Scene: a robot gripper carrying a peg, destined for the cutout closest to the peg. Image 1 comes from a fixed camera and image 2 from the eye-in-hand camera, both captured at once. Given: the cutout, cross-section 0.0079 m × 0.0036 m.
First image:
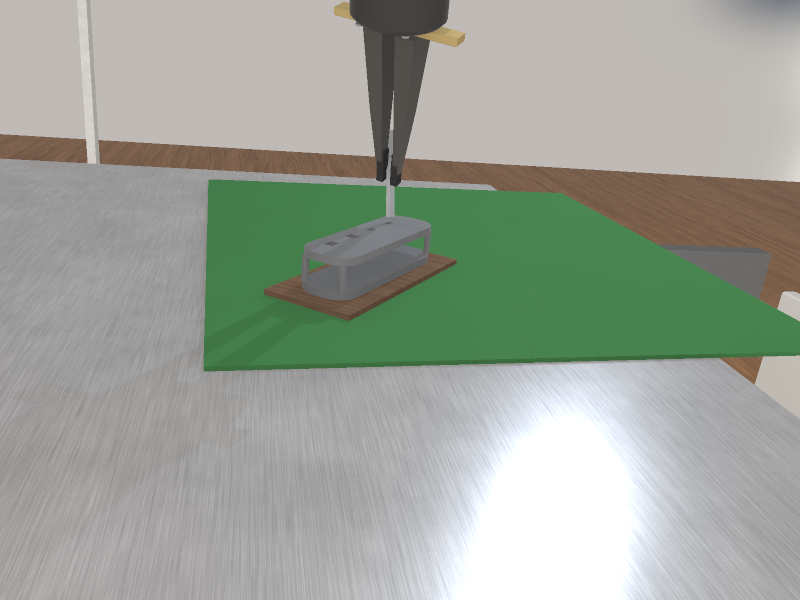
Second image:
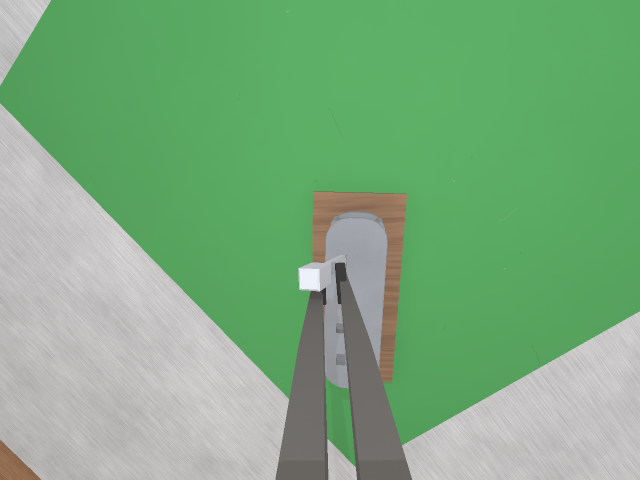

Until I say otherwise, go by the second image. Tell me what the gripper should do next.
Tilt the peg's back end 12 degrees to the right and 7 degrees further from the camera, pivoting on its tip. Turn it 4 degrees clockwise, as seen from its back end. Shift the peg 1.5 mm further from the camera. Then push it straight in.
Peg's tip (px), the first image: x=390, y=216
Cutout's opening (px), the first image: x=388, y=223
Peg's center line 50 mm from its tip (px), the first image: x=390, y=151
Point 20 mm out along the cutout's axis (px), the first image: x=391, y=198
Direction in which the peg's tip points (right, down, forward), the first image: [-0.01, 0.99, 0.14]
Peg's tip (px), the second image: x=343, y=260
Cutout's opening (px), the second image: x=343, y=260
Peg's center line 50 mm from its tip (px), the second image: x=319, y=273
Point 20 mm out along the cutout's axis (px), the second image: x=341, y=270
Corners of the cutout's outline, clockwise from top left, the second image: x=341, y=254, x=346, y=255, x=346, y=266, x=341, y=265
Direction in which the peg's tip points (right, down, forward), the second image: [0.32, -0.08, 0.94]
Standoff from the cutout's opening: 4.7 mm
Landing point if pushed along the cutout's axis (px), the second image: x=343, y=258
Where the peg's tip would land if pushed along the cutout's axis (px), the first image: x=389, y=222

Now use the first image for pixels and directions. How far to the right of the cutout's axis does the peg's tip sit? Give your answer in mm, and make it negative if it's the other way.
0.6
